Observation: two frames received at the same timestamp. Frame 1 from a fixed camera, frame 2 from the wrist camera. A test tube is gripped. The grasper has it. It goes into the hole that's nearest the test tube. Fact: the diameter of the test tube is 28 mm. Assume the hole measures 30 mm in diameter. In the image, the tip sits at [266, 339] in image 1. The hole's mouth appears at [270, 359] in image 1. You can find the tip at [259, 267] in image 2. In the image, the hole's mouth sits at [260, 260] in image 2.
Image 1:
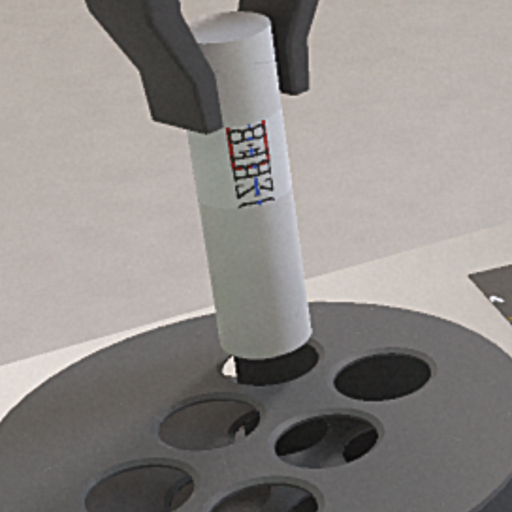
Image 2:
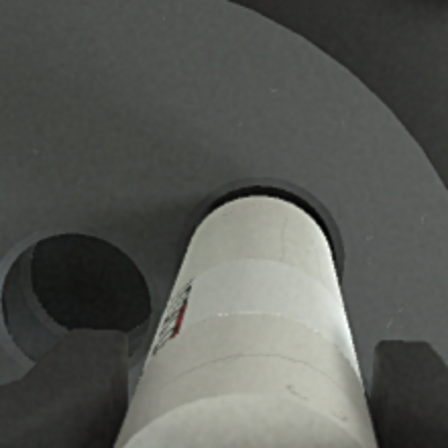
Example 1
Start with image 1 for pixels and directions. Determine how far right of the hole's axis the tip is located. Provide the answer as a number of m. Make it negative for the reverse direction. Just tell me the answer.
-0.0004
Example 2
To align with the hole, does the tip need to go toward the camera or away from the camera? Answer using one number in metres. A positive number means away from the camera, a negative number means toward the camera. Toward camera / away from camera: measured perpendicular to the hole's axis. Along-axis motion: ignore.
-0.0002
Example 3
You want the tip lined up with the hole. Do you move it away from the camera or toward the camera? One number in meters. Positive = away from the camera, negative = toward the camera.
-0.0002
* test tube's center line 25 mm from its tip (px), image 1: [255, 267]
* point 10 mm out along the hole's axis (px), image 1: [266, 331]
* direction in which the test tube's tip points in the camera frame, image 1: [0.06, 0.90, 0.42]
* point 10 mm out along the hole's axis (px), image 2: [260, 273]
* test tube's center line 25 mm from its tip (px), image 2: [257, 303]
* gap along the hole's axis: 0.0071 m
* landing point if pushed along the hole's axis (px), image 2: [259, 258]
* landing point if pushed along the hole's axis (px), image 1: [269, 359]
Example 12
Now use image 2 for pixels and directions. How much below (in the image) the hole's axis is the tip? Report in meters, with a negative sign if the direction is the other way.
-0.0004
